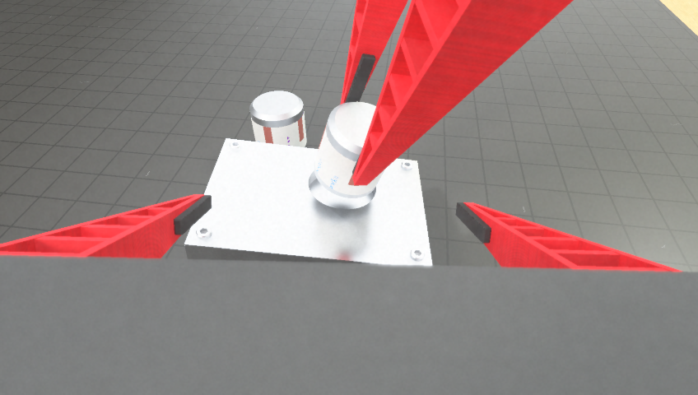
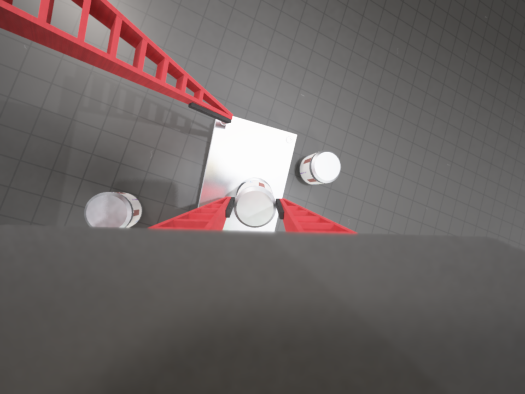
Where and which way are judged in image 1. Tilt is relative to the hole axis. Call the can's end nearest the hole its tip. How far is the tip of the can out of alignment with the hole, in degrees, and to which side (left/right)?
9.3 degrees, left
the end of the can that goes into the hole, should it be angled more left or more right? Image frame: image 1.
right
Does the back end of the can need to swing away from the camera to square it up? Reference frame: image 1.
Yes
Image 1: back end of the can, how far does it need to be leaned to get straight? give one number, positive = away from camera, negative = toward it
+8.8°
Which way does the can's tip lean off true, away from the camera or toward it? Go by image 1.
Away
